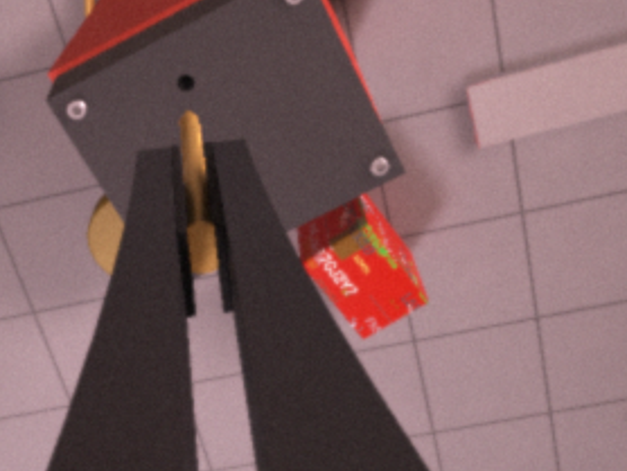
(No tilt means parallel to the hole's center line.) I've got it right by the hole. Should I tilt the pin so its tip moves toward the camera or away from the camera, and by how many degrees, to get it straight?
Tip away from the camera, 3.2°

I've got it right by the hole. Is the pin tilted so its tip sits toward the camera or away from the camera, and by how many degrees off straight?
Tip toward the camera, 3.2°
